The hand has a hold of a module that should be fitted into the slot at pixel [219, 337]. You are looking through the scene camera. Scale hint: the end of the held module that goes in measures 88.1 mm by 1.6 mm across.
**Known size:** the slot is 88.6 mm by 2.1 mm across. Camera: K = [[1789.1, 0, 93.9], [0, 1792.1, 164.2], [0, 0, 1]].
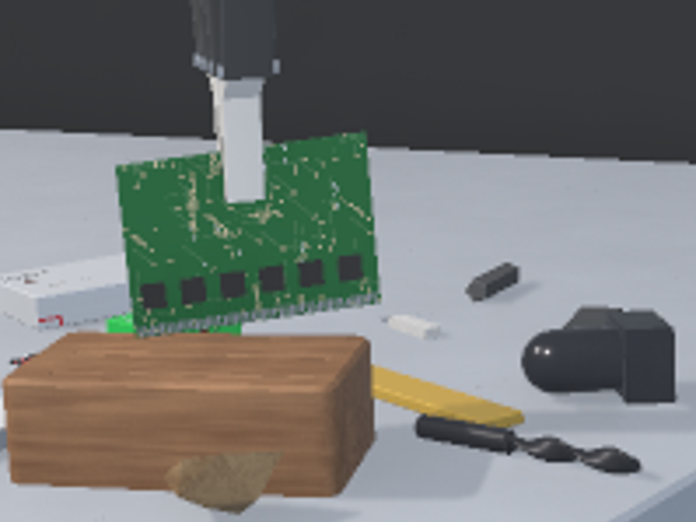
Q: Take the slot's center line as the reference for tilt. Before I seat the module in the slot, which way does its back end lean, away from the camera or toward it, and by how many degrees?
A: Toward the camera, by 2 degrees.
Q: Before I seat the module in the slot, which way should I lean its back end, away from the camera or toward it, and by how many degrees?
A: Away from the camera, by 2 degrees.
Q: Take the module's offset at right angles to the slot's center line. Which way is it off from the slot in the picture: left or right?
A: Right
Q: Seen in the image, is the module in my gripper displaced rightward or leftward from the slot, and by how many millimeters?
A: Rightward, 14 mm
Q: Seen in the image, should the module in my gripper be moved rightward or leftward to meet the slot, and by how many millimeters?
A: Leftward, 14 mm
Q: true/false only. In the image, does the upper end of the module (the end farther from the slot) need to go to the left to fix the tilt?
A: false
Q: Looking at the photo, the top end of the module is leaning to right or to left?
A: left
